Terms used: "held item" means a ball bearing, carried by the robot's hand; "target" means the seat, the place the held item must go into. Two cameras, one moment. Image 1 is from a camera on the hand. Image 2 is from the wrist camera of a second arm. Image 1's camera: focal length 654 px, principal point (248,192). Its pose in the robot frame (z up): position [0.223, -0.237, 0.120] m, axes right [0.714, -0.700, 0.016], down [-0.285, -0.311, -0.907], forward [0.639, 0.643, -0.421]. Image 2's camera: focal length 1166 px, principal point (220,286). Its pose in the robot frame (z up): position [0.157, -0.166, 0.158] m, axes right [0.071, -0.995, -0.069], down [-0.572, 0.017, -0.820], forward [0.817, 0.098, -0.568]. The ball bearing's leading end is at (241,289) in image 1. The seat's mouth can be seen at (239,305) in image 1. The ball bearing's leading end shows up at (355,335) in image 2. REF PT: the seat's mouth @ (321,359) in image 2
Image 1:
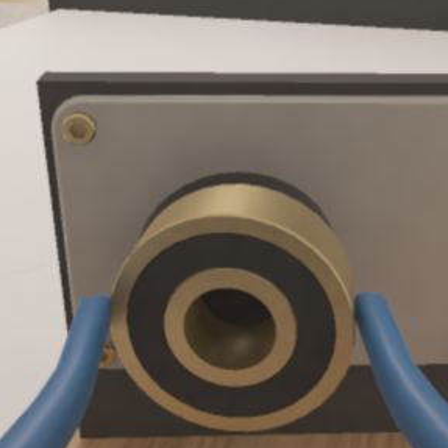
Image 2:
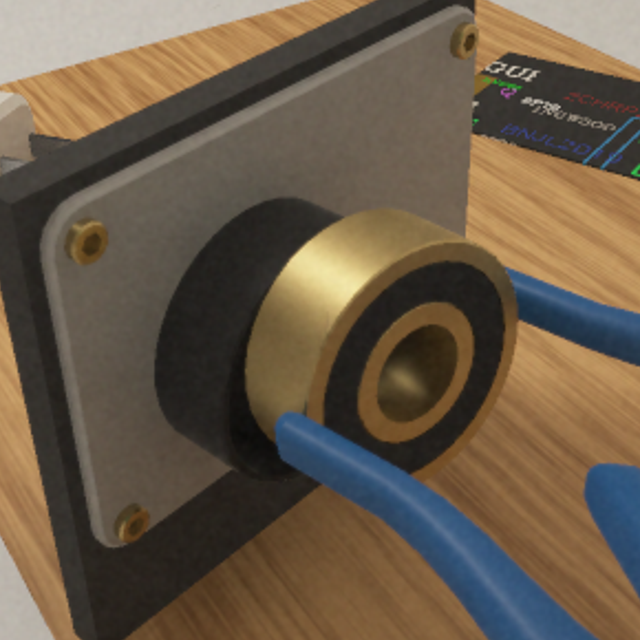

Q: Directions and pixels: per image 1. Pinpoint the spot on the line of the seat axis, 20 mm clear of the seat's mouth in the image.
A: (243,378)
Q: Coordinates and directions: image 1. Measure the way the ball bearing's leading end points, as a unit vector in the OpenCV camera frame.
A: [0.12, -0.33, 0.94]
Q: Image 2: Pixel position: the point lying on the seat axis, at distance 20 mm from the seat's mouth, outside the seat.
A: (429,418)
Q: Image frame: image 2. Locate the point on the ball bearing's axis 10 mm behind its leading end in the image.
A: (402,364)
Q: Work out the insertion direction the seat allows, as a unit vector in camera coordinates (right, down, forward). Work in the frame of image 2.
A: [-0.69, -0.37, 0.62]
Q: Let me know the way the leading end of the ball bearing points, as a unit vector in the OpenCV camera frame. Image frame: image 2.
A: [-0.55, -0.36, 0.75]
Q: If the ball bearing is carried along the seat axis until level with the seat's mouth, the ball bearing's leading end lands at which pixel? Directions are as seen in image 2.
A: (320,317)
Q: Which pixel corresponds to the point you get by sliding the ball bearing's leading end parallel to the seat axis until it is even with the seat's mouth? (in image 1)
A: (239,268)
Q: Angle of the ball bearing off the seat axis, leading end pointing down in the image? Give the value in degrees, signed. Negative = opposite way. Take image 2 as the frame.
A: -3.3
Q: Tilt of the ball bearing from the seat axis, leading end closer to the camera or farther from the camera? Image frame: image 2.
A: farther
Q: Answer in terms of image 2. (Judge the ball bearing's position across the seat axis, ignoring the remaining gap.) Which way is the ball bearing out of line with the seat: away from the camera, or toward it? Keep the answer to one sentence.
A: It is out of line toward the camera.
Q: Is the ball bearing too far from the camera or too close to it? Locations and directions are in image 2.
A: Too close to the camera, by 6 mm.
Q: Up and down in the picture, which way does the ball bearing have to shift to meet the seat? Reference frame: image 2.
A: Down
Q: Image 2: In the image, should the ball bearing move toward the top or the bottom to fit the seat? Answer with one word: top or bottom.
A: bottom
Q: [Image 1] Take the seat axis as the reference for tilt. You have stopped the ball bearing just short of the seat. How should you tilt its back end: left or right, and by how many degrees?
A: Right, 9.3°
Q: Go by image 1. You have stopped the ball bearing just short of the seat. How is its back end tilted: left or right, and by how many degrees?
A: Left, 9.3°
